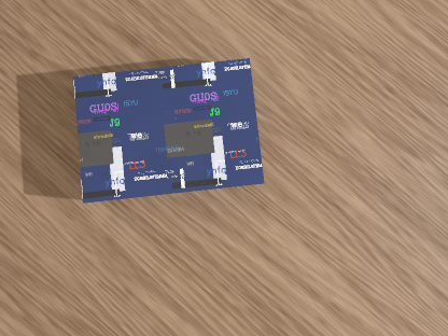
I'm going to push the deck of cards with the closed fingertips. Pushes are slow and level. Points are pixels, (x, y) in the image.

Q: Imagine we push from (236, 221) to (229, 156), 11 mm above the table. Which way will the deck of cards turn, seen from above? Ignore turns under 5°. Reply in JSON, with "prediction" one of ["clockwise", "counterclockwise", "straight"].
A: {"prediction": "counterclockwise"}
